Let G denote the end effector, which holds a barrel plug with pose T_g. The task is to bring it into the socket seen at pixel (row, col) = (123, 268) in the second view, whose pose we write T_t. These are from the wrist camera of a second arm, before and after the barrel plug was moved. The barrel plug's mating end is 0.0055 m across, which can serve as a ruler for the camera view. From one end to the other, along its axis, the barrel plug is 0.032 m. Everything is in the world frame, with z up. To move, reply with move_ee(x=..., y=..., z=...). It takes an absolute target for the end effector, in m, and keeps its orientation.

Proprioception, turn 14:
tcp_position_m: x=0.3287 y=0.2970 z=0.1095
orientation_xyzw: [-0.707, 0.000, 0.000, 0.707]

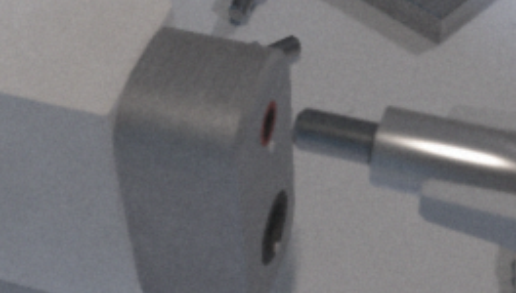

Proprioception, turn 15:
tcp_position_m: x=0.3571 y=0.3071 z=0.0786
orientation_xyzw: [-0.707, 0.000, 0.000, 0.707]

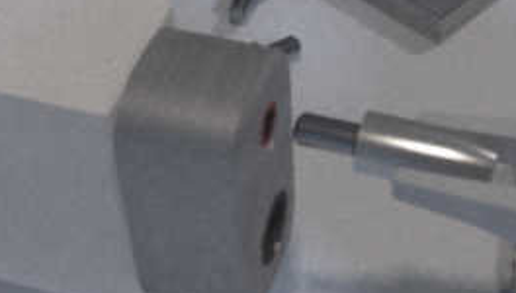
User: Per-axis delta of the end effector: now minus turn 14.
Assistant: x=0.0284 y=0.0101 z=-0.0309

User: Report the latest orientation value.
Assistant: [-0.707, 0.000, 0.000, 0.707]
